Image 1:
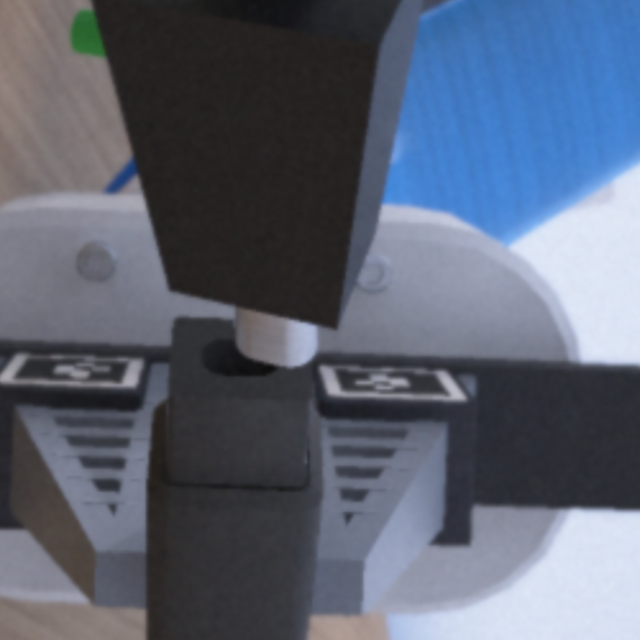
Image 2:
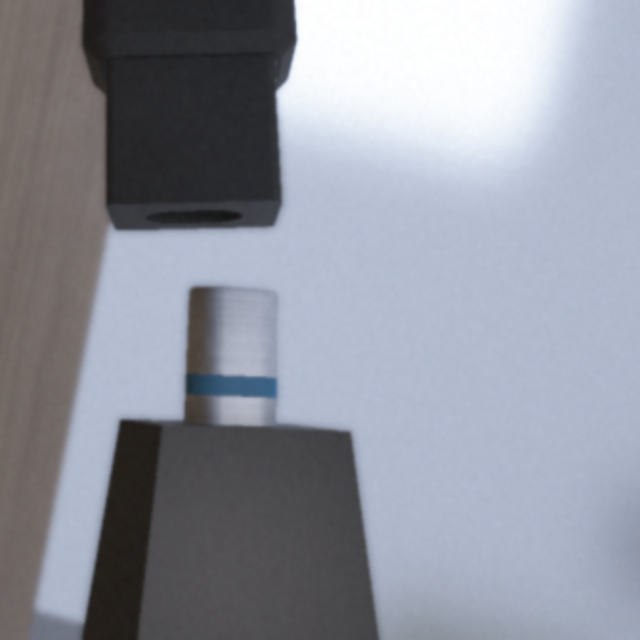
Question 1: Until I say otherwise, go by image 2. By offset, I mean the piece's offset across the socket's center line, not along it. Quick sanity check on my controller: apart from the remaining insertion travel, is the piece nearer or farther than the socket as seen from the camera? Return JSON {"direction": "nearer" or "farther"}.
{"direction": "farther"}
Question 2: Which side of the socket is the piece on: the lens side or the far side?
the far side
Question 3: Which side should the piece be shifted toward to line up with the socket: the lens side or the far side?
the lens side
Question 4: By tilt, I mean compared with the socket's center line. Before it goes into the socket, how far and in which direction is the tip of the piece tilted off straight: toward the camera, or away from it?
2.6° toward the camera
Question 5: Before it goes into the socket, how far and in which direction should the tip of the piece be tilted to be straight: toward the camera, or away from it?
2.6° away from the camera
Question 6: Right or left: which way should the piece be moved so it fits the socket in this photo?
left
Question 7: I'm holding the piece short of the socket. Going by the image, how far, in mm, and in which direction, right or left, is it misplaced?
2 mm, right
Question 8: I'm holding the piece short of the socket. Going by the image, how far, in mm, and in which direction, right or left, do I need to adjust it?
2 mm, left
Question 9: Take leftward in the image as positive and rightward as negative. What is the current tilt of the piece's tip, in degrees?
-3.6°
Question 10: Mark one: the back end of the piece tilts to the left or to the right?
left
